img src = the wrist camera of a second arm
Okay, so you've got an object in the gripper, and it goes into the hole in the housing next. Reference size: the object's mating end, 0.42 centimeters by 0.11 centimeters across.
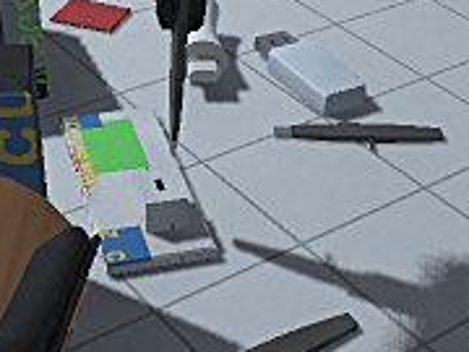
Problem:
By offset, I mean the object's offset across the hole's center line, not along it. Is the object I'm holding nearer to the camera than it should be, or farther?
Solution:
It's farther than it should be.
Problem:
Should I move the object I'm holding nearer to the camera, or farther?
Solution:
I should move it nearer.
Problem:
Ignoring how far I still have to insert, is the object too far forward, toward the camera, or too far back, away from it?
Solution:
It's too far back.
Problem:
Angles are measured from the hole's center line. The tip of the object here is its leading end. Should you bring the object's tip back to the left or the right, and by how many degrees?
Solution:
The right, 3.1°
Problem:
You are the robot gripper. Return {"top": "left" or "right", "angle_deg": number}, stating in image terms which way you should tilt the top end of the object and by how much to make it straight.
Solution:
{"top": "left", "angle_deg": 3.1}
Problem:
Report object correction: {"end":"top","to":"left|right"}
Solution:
{"end":"top","to":"left"}
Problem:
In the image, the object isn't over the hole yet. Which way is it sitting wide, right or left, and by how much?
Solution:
Right, 3.2 mm
